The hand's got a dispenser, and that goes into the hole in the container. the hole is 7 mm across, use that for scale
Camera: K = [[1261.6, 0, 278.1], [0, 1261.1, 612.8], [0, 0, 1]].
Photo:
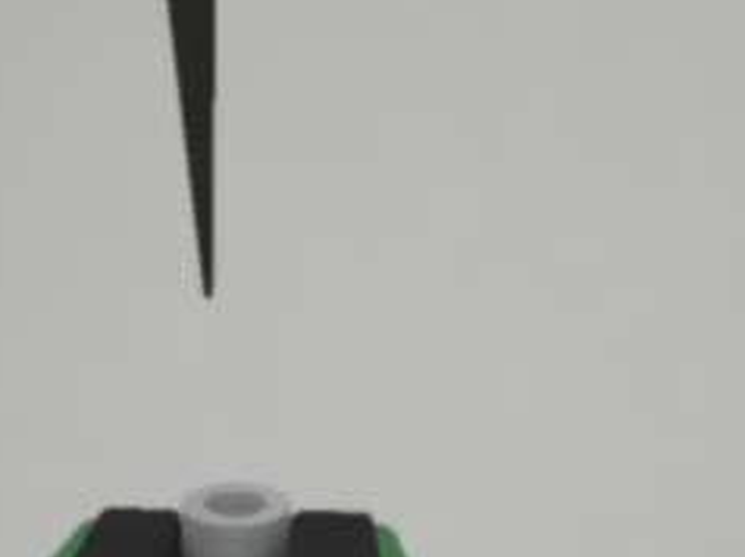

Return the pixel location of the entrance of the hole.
(235, 503)
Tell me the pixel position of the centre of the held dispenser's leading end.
(208, 298)
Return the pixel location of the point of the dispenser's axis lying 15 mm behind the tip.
(199, 141)
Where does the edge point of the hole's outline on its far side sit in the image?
(235, 490)
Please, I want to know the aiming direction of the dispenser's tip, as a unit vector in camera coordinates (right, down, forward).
[0.03, 0.88, 0.48]
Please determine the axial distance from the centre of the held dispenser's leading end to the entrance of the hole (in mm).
22.0
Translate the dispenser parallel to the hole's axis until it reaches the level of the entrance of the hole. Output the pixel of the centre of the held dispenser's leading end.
(211, 498)
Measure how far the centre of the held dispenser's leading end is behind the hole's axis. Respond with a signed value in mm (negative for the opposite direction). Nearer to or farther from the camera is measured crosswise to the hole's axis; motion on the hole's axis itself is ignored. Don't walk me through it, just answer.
1.3
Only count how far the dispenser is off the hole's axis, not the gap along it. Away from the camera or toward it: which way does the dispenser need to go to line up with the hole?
toward
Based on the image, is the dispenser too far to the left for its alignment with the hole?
Yes
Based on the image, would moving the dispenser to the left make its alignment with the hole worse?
Yes
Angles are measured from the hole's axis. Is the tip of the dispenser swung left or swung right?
It's swung right.
